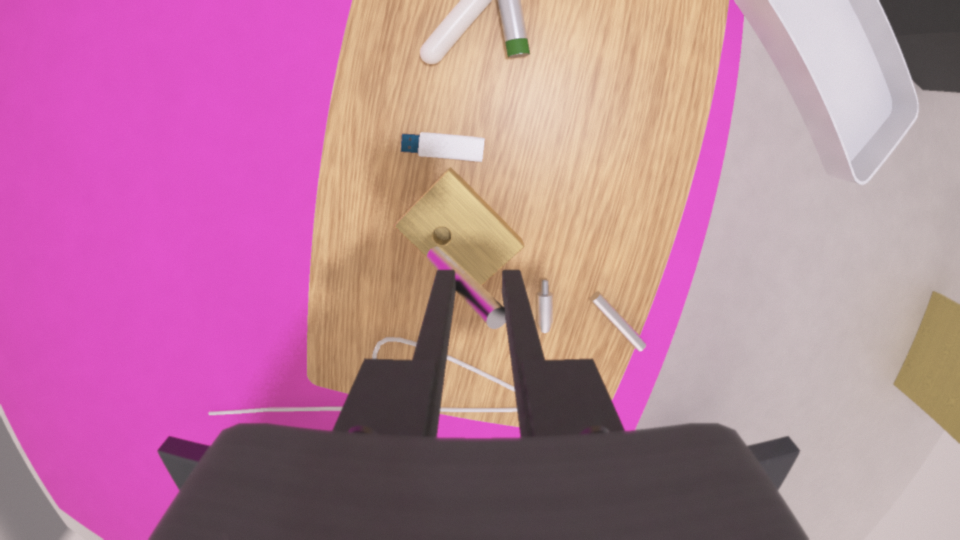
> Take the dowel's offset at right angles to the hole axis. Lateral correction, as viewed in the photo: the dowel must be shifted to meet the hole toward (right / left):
Left

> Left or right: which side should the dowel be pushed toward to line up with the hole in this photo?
left

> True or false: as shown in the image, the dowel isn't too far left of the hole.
True

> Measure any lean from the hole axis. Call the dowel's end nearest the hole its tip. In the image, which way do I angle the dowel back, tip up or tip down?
Tip down

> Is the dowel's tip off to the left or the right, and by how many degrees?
The left, 27.5°

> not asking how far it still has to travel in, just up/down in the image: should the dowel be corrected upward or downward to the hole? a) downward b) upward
a
